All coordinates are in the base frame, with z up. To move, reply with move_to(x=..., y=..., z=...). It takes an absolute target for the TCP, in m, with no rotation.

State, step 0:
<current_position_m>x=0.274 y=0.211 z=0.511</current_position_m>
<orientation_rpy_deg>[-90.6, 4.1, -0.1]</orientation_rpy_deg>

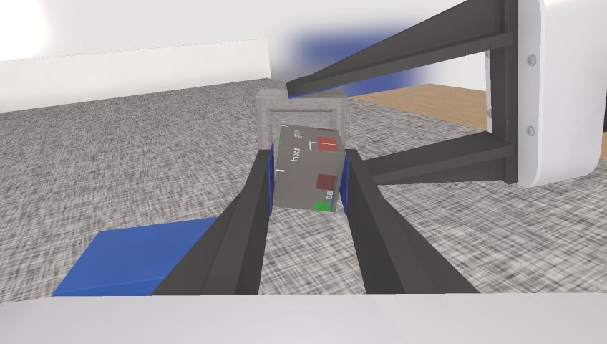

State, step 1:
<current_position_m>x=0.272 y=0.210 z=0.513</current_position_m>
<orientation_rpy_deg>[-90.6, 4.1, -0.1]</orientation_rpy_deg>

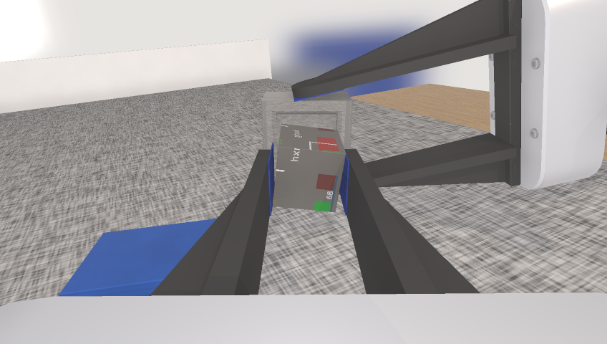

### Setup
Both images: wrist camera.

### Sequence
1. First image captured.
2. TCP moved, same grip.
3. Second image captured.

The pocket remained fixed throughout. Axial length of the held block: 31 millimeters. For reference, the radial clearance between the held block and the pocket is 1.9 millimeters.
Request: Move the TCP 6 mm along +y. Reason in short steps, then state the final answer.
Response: Now at x=0.272 y=0.210 z=0.513
Move by x=0.000 y=0.006 z=0.000
x: 0.272 + 0.000 = 0.272
y: 0.210 + 0.006 = 0.216
z: 0.513 + 0.000 = 0.513
Answer: move_to(x=0.272, y=0.216, z=0.513)
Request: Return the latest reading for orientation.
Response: [-90.6, 4.1, -0.1]
